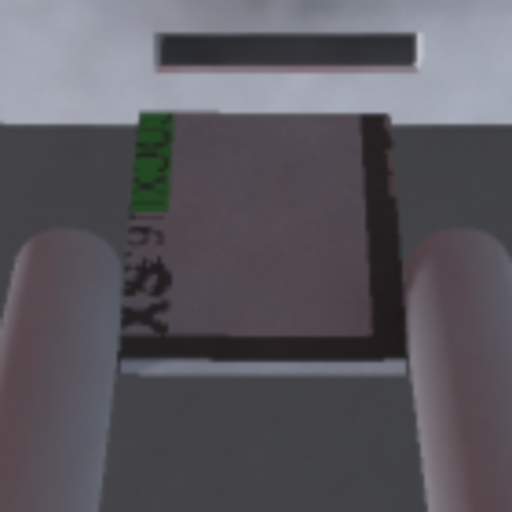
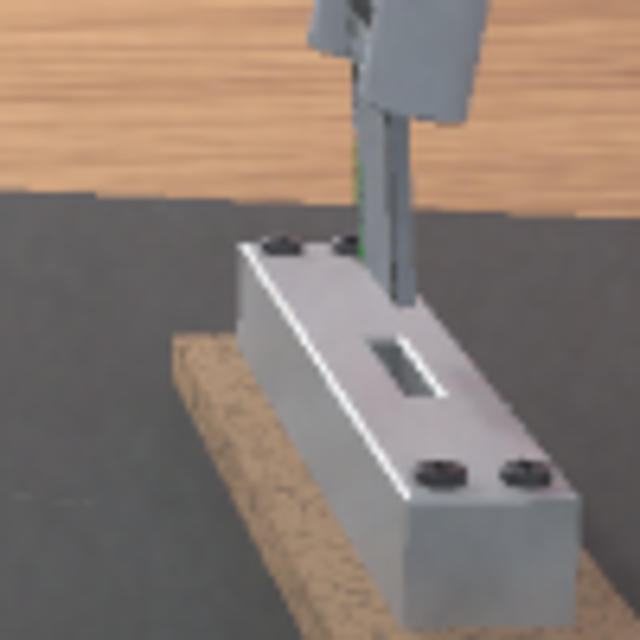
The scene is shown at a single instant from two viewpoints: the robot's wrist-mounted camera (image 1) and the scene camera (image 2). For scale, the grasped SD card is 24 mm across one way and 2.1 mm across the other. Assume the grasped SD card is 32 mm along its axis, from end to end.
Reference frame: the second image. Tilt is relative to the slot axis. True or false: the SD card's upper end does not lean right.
true
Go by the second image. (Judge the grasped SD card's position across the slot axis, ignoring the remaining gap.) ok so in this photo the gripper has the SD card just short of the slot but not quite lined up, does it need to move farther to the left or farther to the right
farther to the right
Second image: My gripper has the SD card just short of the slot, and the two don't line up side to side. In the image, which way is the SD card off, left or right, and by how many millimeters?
Left, 2.2 mm
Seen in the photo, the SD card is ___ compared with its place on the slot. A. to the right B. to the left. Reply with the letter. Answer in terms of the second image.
B
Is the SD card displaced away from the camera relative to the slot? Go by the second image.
Yes
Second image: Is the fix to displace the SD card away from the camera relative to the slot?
No
